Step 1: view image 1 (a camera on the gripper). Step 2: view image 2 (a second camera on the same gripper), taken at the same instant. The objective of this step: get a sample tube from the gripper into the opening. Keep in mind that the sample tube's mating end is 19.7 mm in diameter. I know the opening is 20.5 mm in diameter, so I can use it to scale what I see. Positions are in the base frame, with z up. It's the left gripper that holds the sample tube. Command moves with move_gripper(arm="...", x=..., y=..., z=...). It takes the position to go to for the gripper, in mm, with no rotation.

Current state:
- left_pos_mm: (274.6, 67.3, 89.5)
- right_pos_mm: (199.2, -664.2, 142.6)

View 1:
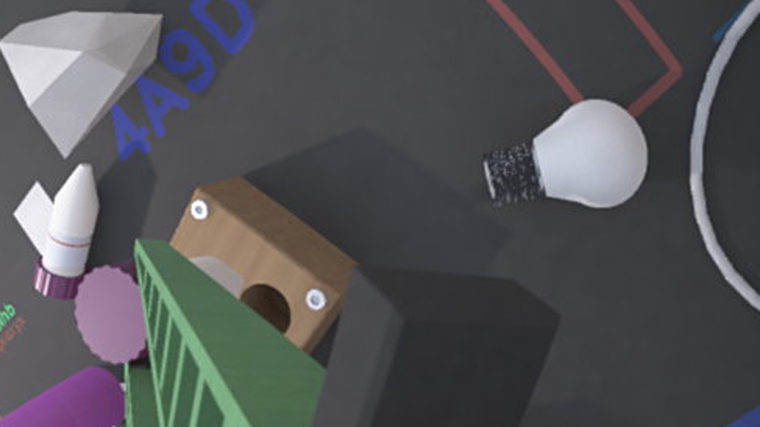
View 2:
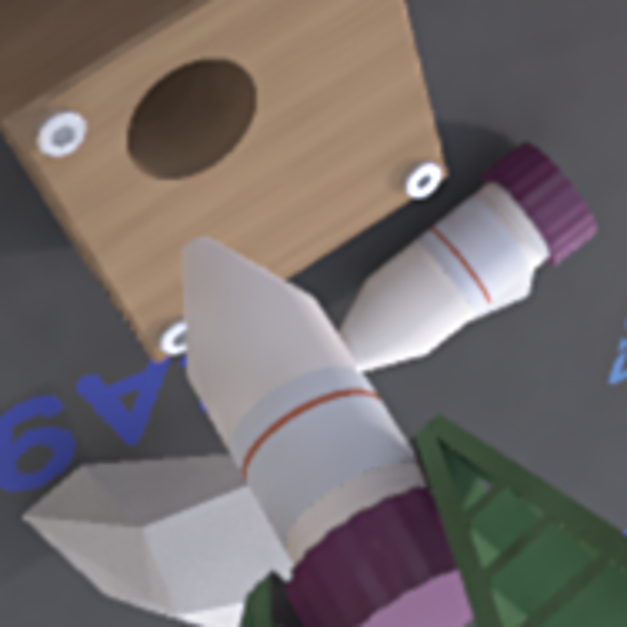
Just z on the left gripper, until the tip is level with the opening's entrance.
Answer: move_gripper(arm="left", x=274.6, y=67.3, z=78.6)
